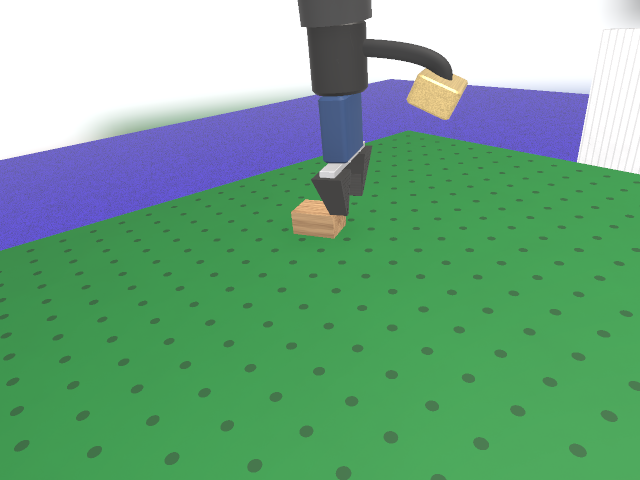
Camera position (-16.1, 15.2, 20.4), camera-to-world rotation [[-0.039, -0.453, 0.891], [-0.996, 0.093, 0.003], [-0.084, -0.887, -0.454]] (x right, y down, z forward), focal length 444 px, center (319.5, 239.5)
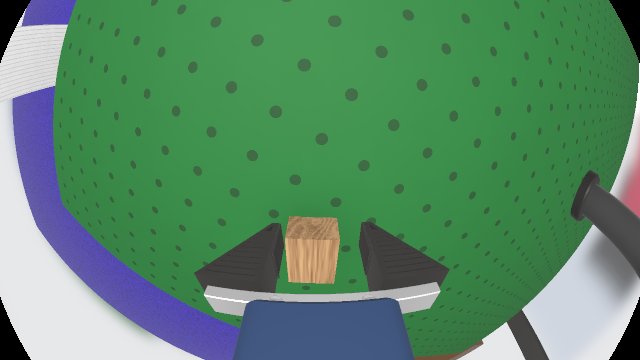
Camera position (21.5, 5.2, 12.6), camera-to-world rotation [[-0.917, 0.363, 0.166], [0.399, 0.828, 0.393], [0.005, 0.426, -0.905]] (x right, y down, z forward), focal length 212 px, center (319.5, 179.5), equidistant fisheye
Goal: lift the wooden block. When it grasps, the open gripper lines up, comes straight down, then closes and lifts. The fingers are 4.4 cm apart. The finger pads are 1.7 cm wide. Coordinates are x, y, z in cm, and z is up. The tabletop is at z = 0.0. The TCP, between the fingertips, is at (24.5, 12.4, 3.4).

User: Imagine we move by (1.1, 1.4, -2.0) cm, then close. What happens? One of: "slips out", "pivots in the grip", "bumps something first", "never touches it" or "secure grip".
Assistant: secure grip
